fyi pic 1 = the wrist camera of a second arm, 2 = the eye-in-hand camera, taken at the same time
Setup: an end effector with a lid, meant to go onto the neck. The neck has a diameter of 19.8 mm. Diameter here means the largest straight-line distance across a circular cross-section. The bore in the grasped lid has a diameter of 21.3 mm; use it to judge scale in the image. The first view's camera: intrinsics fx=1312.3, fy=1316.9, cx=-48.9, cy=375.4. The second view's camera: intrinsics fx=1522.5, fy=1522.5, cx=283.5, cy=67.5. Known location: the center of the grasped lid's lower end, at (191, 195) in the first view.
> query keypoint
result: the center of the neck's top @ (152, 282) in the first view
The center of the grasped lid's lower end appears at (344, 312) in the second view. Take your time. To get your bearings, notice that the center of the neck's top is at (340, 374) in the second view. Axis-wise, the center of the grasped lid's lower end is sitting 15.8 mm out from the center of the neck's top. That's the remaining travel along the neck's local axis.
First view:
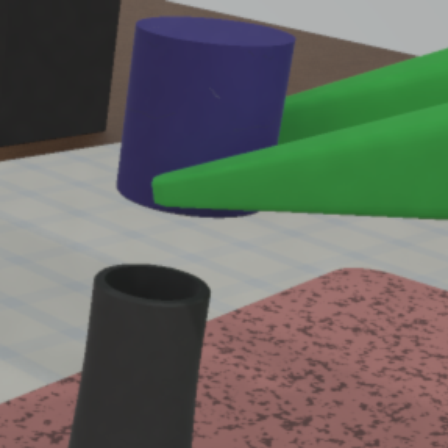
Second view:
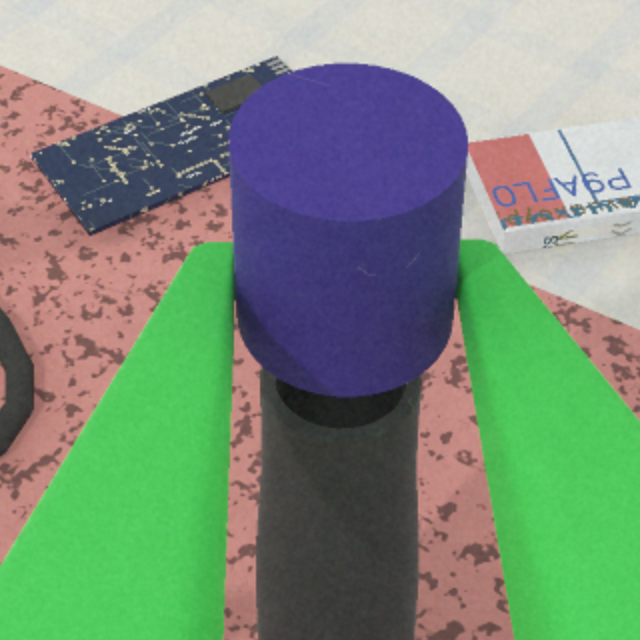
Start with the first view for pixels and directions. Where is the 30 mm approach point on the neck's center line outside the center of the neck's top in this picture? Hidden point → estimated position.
(176, 106)
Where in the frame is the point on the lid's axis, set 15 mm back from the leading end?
(204, 103)
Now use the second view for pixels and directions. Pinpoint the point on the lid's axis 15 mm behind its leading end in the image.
(346, 217)
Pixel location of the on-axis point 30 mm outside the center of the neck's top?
(343, 195)
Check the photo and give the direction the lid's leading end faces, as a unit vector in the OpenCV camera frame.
[0.01, 0.78, 0.62]
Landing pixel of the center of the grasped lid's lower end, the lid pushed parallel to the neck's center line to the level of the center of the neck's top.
(342, 402)
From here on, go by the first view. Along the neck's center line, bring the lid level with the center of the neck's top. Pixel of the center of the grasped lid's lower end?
(177, 285)
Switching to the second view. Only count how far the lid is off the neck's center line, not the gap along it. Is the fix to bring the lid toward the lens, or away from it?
Away from the lens, 4.2 mm.
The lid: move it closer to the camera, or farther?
Farther
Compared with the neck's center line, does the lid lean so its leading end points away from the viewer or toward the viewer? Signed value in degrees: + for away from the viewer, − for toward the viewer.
0
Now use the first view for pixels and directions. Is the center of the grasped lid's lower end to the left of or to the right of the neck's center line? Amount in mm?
4.2 mm right
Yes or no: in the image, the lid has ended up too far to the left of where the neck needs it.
No
